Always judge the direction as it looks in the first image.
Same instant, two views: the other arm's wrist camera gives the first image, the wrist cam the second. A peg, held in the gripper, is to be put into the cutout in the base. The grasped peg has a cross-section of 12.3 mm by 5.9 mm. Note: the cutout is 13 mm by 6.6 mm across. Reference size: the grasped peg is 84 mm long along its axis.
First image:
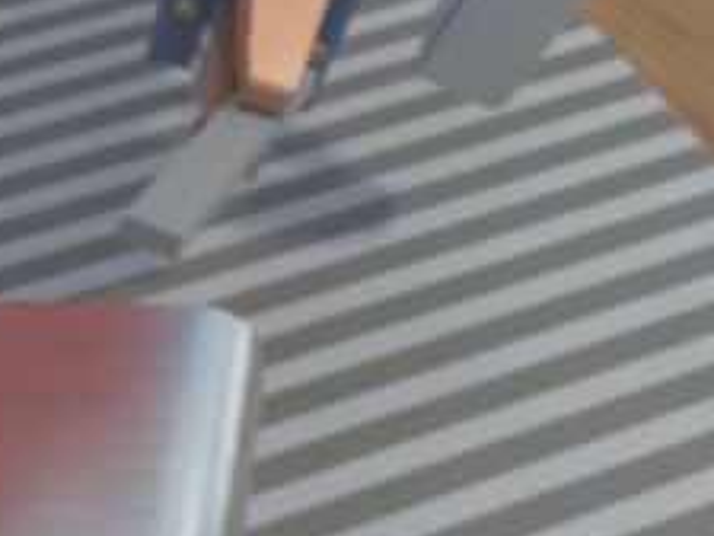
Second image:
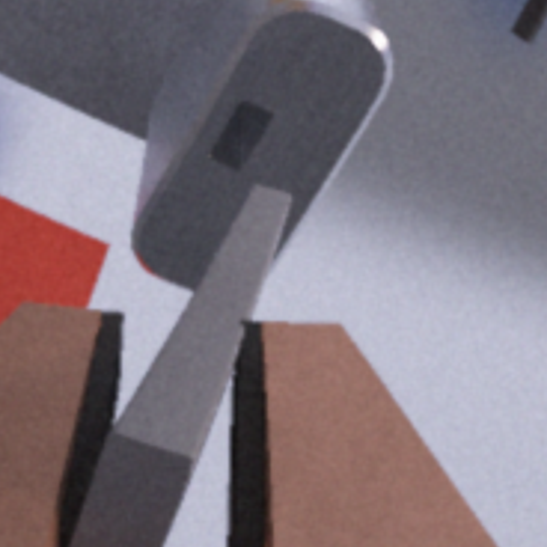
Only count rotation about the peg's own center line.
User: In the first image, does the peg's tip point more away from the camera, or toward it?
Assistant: toward
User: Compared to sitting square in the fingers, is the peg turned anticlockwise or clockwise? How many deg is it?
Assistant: 11° anticlockwise
